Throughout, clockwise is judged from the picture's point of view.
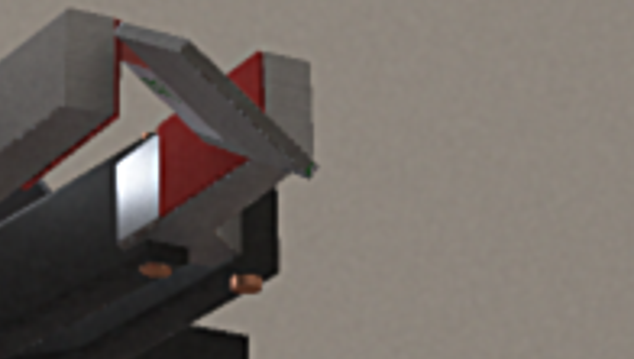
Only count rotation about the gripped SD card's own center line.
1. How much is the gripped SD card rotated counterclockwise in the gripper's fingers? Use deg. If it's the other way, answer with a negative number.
-30
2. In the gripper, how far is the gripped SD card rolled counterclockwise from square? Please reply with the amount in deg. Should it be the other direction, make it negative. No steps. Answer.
-30
